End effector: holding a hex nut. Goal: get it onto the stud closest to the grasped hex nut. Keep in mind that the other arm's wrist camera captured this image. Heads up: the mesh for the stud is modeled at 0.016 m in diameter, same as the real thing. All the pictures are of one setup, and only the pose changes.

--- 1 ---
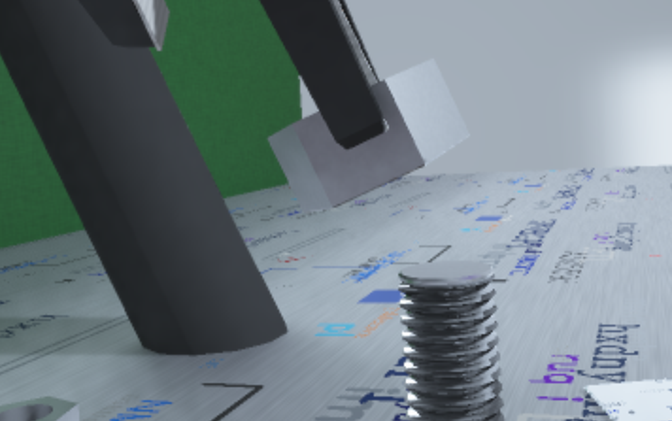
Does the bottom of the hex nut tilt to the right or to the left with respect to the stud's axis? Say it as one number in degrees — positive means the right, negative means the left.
+21.8
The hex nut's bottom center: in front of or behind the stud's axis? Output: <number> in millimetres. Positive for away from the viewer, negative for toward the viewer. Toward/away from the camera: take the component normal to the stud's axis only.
-0.5
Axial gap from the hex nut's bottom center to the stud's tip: 15.7 mm

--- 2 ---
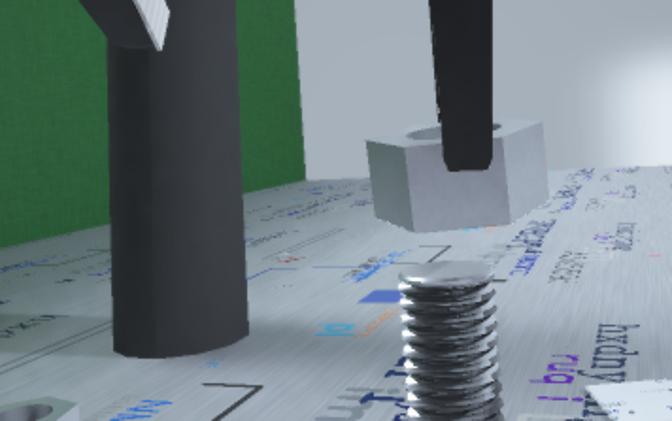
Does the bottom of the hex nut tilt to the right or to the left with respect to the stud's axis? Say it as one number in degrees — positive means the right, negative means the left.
+2.6
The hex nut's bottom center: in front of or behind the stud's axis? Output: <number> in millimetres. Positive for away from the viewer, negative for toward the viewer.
+6.8
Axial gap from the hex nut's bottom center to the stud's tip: 8.5 mm
